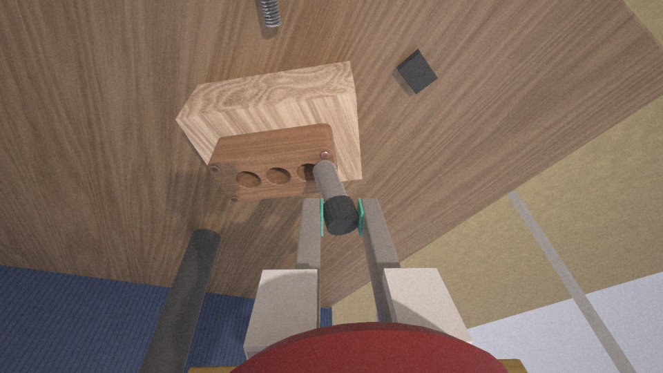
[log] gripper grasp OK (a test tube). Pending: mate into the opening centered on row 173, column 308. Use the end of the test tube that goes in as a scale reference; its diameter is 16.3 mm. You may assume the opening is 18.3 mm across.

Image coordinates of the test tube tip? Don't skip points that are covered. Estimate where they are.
[323, 168]
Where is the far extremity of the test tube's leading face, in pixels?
[323, 175]
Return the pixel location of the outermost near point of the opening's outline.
[308, 164]
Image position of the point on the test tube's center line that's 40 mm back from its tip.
[339, 212]
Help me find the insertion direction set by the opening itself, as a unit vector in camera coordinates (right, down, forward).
[-0.03, -0.75, 0.67]
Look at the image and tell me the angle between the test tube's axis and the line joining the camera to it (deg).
45.4°
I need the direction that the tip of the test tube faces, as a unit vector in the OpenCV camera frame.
[-0.26, -0.72, 0.65]
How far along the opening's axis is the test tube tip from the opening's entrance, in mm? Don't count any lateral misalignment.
3 mm
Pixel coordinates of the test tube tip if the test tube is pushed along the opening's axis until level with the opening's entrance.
[323, 164]
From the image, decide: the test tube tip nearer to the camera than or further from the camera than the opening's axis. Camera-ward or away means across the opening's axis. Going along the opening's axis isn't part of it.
Nearer
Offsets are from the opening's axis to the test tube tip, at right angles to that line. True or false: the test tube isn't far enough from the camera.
True
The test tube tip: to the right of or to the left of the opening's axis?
Right
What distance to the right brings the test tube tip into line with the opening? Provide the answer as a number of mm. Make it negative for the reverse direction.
-11
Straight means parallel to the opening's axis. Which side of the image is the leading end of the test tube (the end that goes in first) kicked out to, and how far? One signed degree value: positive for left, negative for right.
13.3°
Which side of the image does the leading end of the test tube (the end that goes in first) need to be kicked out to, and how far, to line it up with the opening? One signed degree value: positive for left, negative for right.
-13.3°
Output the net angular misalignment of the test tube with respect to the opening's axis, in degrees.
13.4°
